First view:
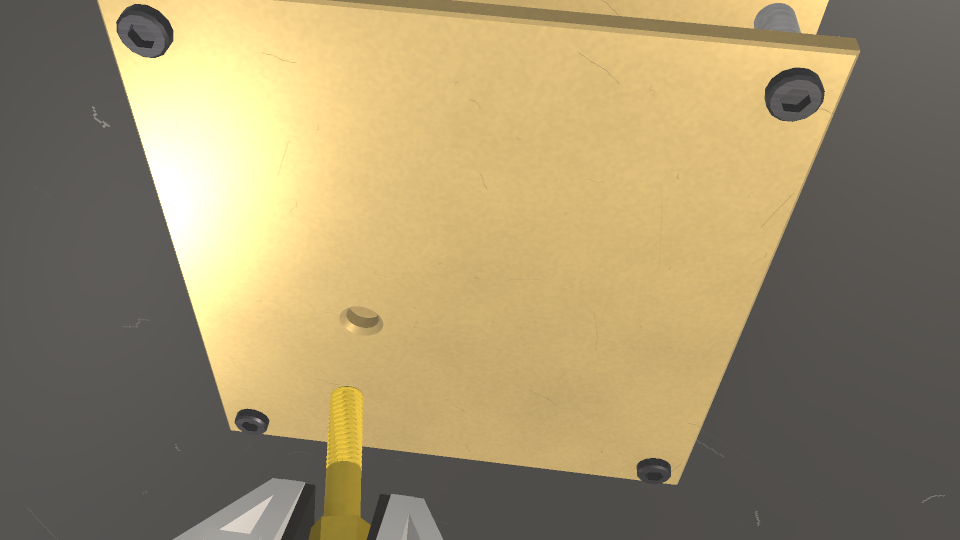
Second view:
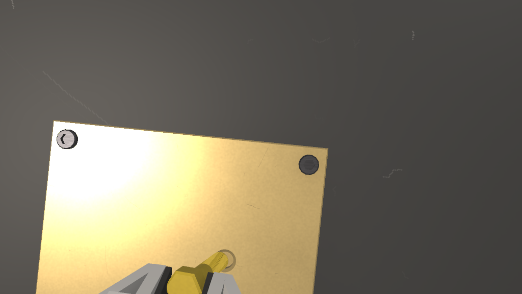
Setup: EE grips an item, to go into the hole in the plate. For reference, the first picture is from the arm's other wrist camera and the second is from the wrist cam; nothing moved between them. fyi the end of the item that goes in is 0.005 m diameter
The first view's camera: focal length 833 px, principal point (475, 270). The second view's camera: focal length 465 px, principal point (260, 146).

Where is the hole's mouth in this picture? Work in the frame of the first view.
(361, 321)
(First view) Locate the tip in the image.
(346, 395)
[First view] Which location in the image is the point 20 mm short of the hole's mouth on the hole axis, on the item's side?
(331, 428)
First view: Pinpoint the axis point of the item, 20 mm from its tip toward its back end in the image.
(342, 516)
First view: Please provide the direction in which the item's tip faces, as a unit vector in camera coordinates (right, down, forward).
[-0.08, -0.70, 0.71]
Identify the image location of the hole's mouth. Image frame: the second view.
(224, 260)
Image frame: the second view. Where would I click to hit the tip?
(220, 260)
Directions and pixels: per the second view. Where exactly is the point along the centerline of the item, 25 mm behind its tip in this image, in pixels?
(185, 287)
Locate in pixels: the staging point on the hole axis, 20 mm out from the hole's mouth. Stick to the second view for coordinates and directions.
(215, 279)
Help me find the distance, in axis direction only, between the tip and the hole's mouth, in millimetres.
12 mm
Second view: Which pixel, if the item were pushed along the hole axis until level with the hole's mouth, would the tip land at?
(225, 250)
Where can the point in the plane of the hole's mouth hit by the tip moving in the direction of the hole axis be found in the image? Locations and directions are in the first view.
(363, 333)
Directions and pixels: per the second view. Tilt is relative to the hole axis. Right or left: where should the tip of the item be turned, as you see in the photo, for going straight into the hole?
left
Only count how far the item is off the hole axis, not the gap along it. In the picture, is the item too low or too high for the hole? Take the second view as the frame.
It's too high in the picture.
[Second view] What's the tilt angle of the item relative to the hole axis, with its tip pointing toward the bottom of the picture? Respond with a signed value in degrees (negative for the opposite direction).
-1
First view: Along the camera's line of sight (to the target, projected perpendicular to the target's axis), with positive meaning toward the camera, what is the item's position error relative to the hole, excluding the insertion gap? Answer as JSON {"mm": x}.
{"mm": -3}
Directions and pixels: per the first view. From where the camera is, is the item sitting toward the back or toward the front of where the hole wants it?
back
